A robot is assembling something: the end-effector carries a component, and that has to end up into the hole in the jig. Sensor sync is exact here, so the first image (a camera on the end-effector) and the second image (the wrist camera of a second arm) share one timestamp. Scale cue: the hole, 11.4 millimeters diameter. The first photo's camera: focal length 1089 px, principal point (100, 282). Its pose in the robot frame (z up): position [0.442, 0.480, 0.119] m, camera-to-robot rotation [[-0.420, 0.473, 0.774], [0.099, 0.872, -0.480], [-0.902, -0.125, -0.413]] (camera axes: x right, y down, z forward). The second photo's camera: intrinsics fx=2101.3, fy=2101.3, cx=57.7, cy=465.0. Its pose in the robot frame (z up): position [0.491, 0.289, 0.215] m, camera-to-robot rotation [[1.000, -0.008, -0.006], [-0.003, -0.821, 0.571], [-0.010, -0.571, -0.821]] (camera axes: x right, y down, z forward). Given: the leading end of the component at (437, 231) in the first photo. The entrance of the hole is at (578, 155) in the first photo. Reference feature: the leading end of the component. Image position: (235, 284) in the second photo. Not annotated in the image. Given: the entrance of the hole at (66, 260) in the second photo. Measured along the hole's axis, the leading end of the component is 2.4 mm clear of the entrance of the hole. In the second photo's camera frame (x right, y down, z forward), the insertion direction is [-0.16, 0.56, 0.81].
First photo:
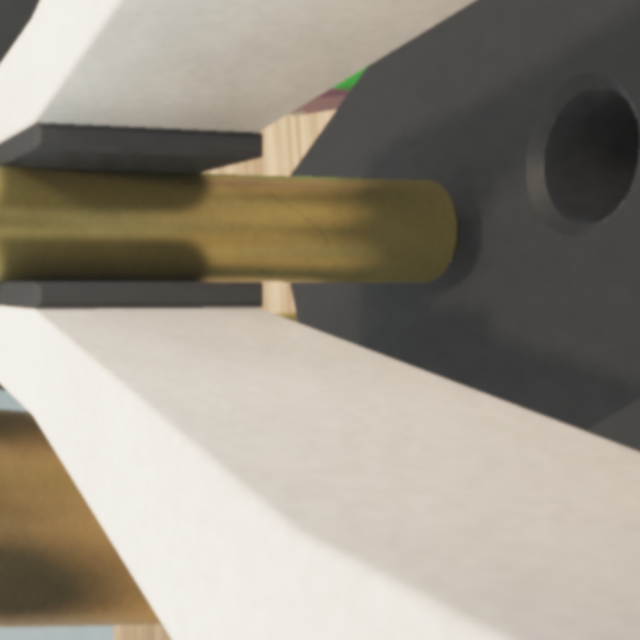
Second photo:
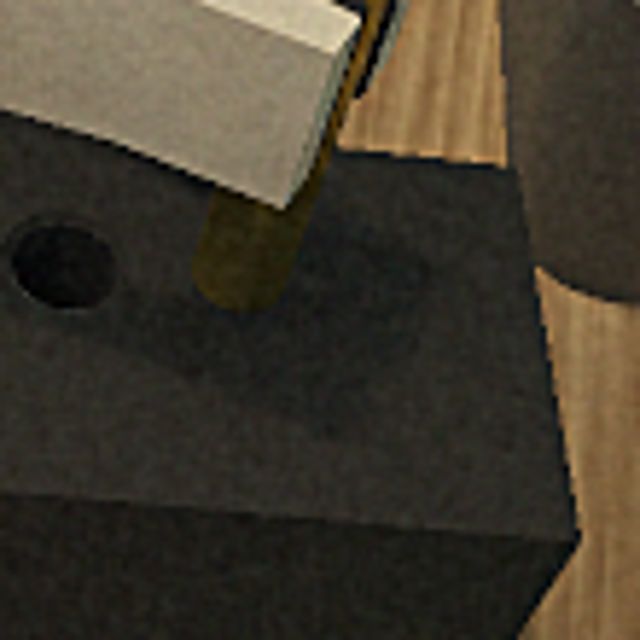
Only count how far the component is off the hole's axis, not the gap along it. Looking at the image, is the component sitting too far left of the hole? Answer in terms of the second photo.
No
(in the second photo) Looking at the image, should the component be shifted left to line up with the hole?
Yes
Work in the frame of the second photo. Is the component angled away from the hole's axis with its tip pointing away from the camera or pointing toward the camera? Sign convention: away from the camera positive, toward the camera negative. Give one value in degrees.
-3
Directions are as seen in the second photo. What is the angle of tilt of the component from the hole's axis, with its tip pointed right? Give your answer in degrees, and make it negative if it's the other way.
1
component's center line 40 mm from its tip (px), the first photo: (38, 225)
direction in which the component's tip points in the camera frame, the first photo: [0.95, 0.00, 0.30]
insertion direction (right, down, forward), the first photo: [0.96, 0.04, 0.27]
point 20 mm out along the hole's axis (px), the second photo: (100, 127)
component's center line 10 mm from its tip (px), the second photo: (257, 217)
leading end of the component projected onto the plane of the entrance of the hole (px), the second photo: (229, 299)
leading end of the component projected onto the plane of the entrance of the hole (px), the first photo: (458, 232)
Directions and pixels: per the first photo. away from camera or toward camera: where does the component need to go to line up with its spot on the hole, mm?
toward camera, 16 mm
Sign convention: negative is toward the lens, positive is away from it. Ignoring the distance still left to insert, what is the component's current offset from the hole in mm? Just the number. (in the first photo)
16
